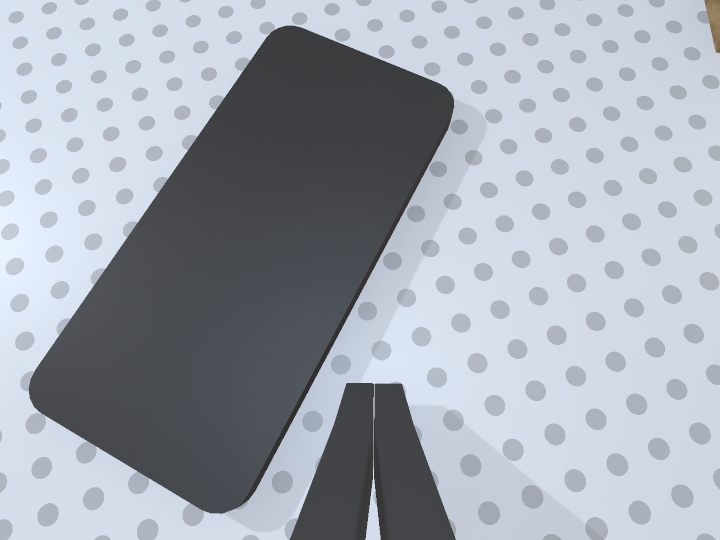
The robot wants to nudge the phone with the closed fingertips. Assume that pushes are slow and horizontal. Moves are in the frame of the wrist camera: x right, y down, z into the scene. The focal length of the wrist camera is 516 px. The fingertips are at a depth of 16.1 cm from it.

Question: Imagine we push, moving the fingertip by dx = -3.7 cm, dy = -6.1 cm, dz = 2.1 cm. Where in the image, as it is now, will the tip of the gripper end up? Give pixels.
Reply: (266, 219)

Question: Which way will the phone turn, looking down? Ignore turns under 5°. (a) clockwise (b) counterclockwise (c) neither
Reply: c

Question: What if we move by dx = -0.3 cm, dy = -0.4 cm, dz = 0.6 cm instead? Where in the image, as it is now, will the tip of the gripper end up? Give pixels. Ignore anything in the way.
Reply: (363, 390)
